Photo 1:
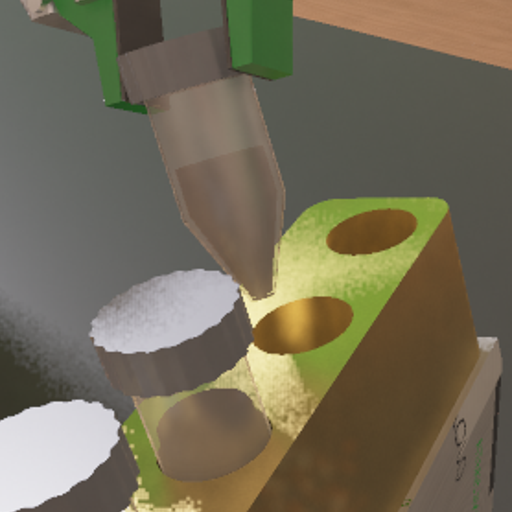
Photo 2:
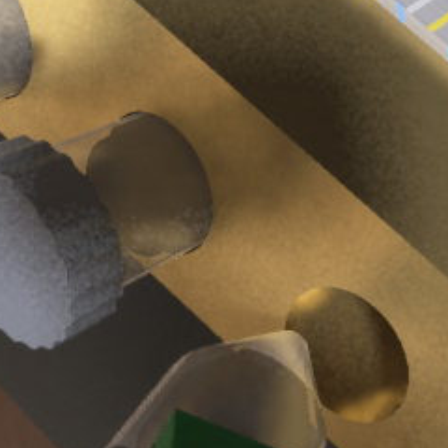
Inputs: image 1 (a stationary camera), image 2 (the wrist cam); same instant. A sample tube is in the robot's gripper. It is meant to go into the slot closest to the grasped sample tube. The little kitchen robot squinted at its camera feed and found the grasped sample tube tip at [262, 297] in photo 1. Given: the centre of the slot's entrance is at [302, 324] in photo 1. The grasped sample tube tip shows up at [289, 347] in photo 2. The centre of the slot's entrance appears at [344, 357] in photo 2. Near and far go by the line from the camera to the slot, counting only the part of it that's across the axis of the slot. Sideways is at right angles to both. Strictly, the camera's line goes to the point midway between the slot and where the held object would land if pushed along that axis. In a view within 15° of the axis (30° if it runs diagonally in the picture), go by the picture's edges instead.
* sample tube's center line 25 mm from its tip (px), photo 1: [229, 189]
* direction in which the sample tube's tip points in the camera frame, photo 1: [0.26, 0.94, 0.20]
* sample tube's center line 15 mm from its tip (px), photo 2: [256, 399]
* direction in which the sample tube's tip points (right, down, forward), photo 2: [0.28, -0.56, 0.78]
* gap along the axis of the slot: 10.8 mm
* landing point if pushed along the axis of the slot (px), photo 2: [331, 317]
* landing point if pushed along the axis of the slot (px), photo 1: [275, 337]
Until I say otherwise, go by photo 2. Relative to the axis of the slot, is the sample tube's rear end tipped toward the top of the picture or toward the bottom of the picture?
down
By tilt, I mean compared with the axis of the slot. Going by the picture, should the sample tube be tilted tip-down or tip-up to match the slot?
tip-down
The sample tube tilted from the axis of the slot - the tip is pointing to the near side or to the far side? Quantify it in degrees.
far side, 15°
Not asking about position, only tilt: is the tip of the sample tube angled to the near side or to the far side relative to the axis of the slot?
far side
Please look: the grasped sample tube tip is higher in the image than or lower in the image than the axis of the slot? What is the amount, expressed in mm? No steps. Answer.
higher, 6.3 mm
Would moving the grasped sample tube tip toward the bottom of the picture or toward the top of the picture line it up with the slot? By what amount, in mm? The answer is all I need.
down, 6.3 mm
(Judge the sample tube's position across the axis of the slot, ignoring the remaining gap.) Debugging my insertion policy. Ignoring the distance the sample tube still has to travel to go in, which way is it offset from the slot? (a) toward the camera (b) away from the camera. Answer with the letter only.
a
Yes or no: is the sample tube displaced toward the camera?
Yes
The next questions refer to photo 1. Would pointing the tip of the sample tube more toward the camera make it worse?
Yes
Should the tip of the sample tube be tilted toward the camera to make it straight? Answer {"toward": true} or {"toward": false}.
{"toward": false}
